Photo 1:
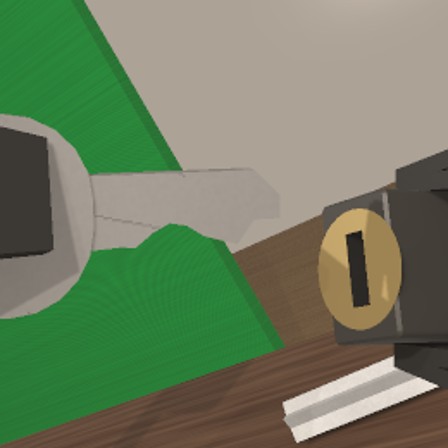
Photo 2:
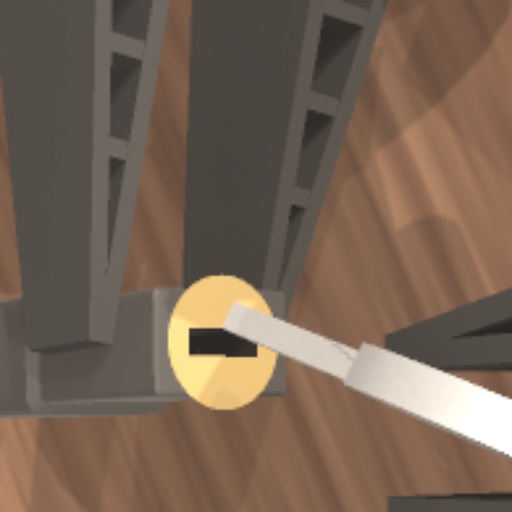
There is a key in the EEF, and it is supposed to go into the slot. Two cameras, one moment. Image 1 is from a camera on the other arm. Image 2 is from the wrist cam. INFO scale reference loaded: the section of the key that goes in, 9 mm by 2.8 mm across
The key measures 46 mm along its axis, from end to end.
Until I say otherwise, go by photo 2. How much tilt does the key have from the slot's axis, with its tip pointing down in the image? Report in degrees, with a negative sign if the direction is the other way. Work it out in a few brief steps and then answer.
Tip at [241, 321]
30 mm back along its center line: [460, 411]
If it were straight, that would be at [475, 294]
The difference has a component of 115.6 px down in the image
At about 11.8 px/mm, that's 115.6 / 11.8 = 9.8 mm
Its rear end leans asin(9.8 / 30) = 19° that way, so its tip points up in the image
Final answer: -19
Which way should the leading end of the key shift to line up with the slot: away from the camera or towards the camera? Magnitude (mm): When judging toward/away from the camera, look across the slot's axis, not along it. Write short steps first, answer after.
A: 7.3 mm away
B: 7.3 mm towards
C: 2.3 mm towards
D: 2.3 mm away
Photo 2: tip at [241, 321], slot at [223, 342]
Photo 1: tip at [276, 205], slot at [357, 269]
Let g be the gap along the axis, d the offset away from photo 2's camera, and s the offset downward in photo 2
s ≈ -2.0 mm
In photo 2 it looks 1.9 mm out along the axis: 0.63 g + 0.78 d + 0.01 s = 1.9
In photo 1 it looks 9.2 mm out along the axis: 0.76 g - 0.17 d + 0.63 s = 9.2
Solving: g = 12.1 mm, d = -7.3 mm
Final answer: A
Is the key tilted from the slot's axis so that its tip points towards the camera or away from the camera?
Away
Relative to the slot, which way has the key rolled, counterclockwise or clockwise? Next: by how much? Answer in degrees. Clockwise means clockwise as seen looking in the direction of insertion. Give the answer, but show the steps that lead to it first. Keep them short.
Across its tip, its midline runs from [234, 334] to [247, 309]
Matched to the slot, that would run from [238, 334] to [243, 308]
So it's rolled about 19° clockwise
Final answer: 19 deg clockwise
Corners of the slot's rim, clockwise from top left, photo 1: [345, 234], [362, 229], [370, 305], [353, 308]
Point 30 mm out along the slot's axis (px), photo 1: [143, 268]
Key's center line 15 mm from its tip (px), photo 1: [151, 210]
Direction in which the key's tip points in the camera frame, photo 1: [1.00, -0.04, 0.04]
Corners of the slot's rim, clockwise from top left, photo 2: [188, 327], [256, 329], [257, 356], [189, 356]
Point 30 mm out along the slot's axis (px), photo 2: [431, 321]
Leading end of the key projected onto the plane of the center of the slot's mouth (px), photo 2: [167, 330]
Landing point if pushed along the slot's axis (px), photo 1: [358, 207]
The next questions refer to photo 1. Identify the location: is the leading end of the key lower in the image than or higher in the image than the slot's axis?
Higher
